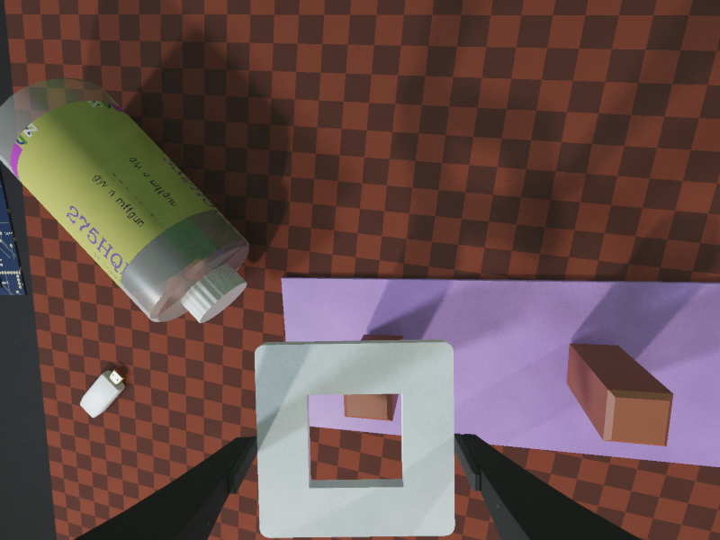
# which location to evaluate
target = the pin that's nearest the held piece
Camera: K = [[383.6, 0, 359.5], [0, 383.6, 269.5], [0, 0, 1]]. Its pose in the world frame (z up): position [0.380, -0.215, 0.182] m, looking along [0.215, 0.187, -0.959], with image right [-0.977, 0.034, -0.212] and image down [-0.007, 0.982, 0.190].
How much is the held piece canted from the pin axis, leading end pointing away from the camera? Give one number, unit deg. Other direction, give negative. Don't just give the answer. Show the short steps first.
If it were straight, the held piece would be seen about 37° from end-on
It's seen about 26° from end-on
Its back end leans 37 - 26 = 11° toward the camera, so its leading end points away from the camera
Answer: 11
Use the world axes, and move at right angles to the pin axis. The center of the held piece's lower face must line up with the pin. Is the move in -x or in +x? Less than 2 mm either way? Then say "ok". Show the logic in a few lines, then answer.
Move right ≈ -0.9 mm, along [-0.94, 0.35, 0.00]
Move away from the camera ≈ -1.0 mm, along [0.35, 0.94, 0.00]
x: -0.9 × -0.94 + -1.0 × 0.35 = 0.5 mm
Answer: ok
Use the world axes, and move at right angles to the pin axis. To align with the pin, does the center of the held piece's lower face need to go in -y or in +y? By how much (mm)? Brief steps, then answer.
Move right ≈ -0.9 mm, along [-0.94, 0.35, 0.00]
Move away from the camera ≈ -1.0 mm, along [0.35, 0.94, 0.00]
y: -0.9 × 0.35 + -1.0 × 0.94 = -1.3 mm
Answer: -y, 1.3 mm
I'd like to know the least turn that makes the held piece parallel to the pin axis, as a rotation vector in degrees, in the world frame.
[-8, 12, 0]
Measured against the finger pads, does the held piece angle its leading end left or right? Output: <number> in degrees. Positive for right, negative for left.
0
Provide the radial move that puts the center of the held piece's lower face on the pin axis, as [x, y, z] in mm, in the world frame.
[0.5, -1.3, 0.0]
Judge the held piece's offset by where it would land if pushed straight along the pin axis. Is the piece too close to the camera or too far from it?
Too far
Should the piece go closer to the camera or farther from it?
Closer
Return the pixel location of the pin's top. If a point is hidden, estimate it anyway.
(366, 398)
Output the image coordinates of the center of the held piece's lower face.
(355, 434)
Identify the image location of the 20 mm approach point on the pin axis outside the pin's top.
(354, 429)
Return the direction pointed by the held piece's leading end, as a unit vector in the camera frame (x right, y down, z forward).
[0.01, -0.04, 1.00]
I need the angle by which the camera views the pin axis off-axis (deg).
32 degrees
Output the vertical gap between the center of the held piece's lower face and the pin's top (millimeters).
21.2 mm
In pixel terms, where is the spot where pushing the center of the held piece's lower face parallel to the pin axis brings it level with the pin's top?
(367, 401)
